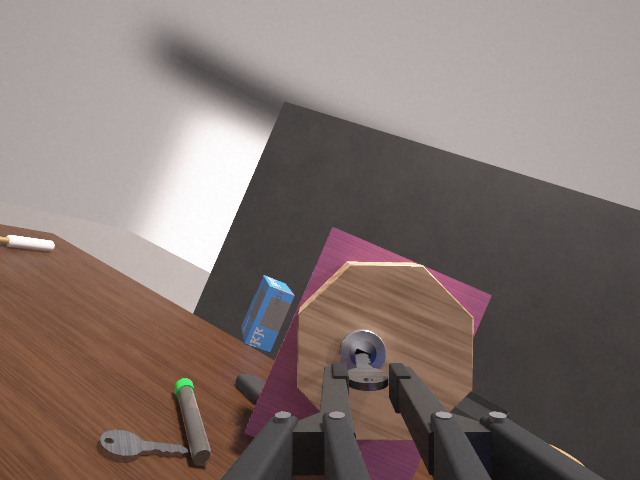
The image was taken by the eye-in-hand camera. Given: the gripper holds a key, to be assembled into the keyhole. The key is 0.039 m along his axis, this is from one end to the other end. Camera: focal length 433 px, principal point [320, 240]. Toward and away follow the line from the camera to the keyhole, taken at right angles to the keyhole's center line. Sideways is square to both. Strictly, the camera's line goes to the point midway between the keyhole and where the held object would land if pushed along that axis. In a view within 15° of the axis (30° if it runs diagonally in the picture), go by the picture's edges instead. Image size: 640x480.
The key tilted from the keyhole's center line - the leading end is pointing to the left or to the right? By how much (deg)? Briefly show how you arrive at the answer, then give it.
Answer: Leading end at [362, 355]
30 mm back along its center line: [367, 378]
If it were straight, that would be at [369, 374]
The difference has a component of 4.0 px to the left
At about 2.4 px/mm, that's 4.0 / 2.4 = 1.7 mm
Its rear end leans asin(1.7 / 30) = 3° that way, so its leading end points to the right
Answer: 3° right

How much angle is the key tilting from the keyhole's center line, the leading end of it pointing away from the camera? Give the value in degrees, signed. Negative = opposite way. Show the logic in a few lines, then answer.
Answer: If it were straight, the key would be seen about 16° from end-on
It's seen about 18° from end-on
Its rear end leans 18 - 16 = 2° further from the camera, so its leading end points nearer to the camera
Answer: -2

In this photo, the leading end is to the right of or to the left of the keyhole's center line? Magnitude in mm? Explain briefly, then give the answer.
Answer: Leading end at [362, 355], keyhole at [362, 353]
Gap along the axis ≈ 1.3 mm
Pushed straight in, it lands at [362, 354]
Its miss has a component of 1.0 px to the left
Scale that way ≈ 2.04 px/mm
Offset = 1.0 / 2.04 = 0.5 mm
Answer: 0.5 mm left

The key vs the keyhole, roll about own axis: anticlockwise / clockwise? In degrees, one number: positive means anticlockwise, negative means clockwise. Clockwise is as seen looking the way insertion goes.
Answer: 23
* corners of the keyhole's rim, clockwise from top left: [356, 348], [371, 354], [369, 359], [354, 353]
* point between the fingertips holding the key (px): [367, 380]
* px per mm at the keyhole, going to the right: 2.0
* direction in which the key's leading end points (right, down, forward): [0.04, -0.06, 1.00]
